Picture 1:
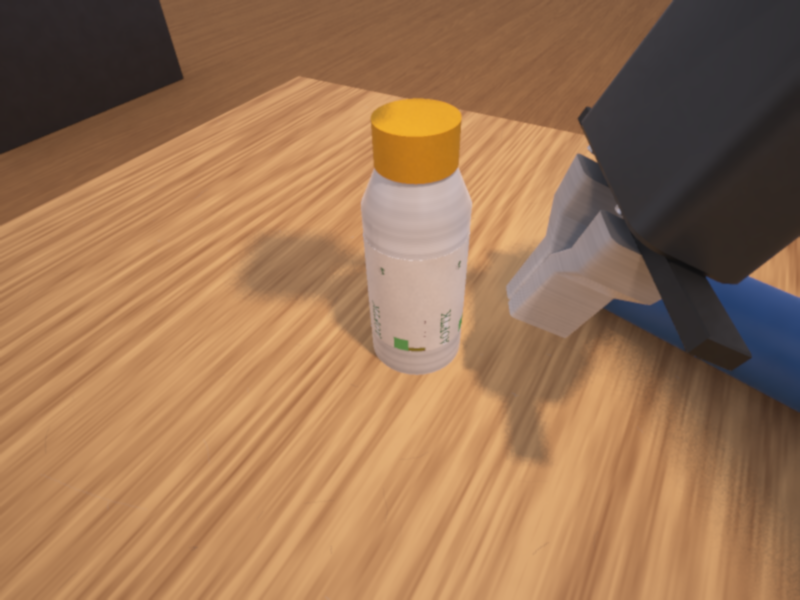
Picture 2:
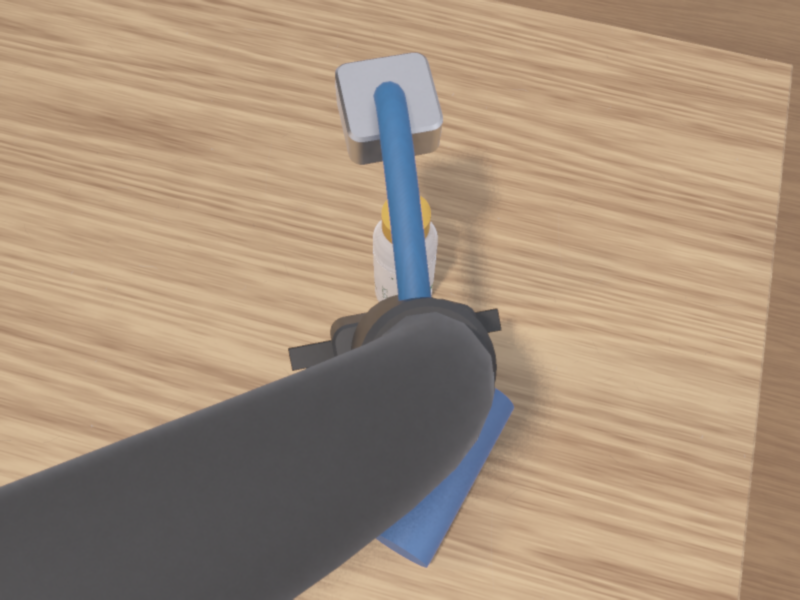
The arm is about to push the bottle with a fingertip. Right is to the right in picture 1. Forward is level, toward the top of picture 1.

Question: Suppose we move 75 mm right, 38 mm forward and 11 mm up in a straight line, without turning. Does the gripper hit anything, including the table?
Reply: No.
